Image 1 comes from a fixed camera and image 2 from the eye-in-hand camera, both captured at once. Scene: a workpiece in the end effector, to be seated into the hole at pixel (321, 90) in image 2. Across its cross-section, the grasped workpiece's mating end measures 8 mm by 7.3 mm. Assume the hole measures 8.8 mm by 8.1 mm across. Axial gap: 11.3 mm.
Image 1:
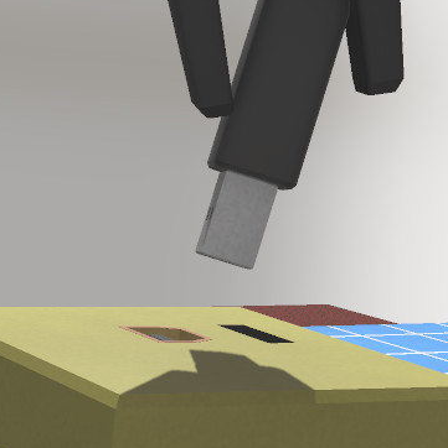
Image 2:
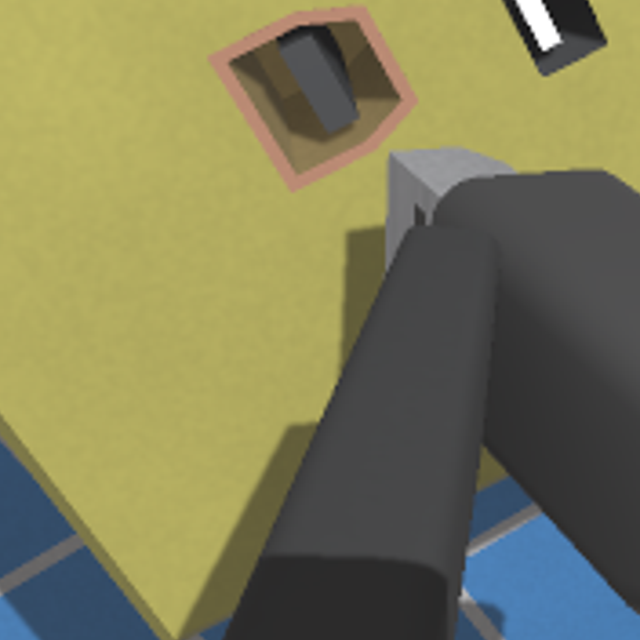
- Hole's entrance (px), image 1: (168, 334)
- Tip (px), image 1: (223, 261)
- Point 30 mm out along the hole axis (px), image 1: (188, 121)
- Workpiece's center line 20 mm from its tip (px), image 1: (266, 122)
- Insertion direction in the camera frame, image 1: [-0.08, 0.99, 0.07]
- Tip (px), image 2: (444, 211)
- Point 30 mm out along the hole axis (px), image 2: (376, 329)
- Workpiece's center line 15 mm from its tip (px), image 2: (545, 302)
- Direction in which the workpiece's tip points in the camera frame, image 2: [-0.44, -0.36, 0.82]
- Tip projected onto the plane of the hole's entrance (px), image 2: (419, 131)
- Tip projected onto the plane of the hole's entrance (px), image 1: (215, 342)
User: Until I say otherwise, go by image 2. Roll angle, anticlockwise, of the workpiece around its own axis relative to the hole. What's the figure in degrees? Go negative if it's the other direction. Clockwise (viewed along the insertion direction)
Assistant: -31
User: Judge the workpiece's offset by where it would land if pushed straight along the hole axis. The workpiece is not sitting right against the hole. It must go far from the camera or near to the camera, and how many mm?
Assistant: Near to the camera, by 4 mm.
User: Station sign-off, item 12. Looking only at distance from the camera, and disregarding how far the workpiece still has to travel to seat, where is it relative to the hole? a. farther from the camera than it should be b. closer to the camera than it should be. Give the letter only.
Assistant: a
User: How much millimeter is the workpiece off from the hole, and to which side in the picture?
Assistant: 5 mm to the right
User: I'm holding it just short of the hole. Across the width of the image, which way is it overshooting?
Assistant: To the right.
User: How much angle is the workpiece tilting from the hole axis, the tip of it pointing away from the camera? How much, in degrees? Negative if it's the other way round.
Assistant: 3
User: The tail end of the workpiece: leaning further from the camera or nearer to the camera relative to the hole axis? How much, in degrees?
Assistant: 3° nearer
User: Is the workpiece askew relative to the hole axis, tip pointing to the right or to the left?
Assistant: Left
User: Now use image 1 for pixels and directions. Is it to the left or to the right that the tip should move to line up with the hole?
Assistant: Left
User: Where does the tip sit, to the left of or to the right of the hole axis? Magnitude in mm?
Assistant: 6 mm right
